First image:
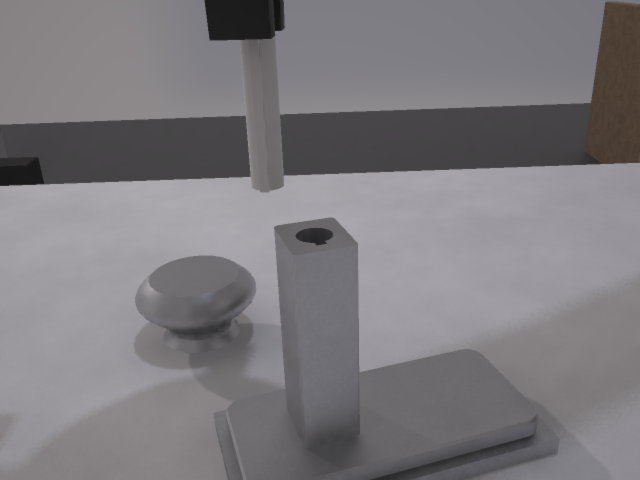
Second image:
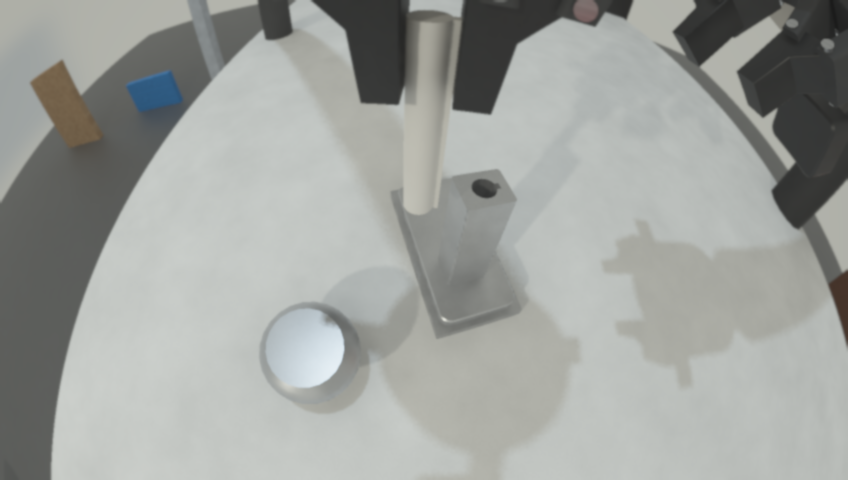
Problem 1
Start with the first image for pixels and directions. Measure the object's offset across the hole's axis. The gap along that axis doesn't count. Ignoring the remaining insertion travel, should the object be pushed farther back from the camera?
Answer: No.
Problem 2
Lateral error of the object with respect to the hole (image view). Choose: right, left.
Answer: Left
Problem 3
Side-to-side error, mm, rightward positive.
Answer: -12 mm
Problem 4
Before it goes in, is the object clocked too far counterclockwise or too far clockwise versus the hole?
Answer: clockwise
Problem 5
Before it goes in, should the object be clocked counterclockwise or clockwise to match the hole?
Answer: counterclockwise
